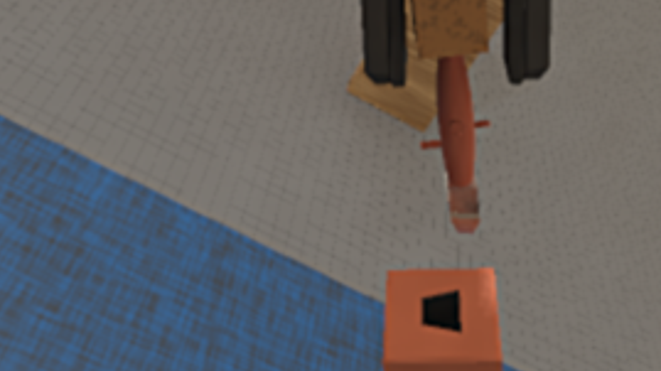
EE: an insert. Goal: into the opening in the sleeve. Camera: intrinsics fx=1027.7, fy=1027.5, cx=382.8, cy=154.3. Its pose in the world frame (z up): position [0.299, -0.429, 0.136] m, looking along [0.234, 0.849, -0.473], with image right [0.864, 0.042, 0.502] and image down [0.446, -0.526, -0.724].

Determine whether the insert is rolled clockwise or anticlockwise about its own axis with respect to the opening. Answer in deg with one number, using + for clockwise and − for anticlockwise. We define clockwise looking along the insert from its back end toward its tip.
-4
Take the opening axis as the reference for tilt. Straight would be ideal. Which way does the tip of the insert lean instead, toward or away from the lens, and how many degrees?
Toward the lens, 6°
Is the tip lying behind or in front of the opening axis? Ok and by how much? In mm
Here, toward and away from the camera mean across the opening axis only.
Behind, 13.7 mm
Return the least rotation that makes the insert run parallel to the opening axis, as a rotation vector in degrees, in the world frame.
[5, 3, 3]
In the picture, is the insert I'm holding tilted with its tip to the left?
No
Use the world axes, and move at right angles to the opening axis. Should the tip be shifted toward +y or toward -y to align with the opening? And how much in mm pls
-y, 13.7 mm
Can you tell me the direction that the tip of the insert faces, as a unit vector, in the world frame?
[0.59, -0.10, -0.80]
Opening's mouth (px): (441, 310)
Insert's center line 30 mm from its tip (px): (448, 23)
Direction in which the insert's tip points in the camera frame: [0.10, 0.90, 0.43]
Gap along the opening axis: 3.2 mm
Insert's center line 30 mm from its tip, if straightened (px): (463, 31)
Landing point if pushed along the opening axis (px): (464, 246)
